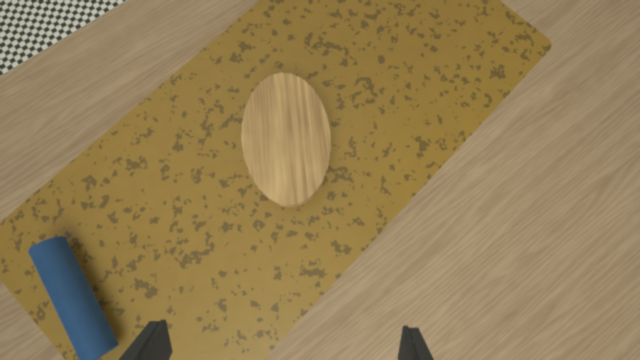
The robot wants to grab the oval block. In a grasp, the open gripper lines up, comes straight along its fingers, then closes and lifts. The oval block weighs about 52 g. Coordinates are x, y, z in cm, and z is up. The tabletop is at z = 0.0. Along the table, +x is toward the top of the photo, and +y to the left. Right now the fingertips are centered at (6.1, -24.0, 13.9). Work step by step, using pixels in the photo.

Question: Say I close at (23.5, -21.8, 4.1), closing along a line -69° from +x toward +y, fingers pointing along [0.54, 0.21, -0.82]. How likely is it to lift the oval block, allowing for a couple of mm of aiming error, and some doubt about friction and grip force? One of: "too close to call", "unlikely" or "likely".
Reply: Open fingertips: (220, 72) and (323, 37)
Their height above the table: 4.1 cm
Way in: clear.
Between the pads: nothing. They close 3.9 cm to the side of it.
Answer: unlikely
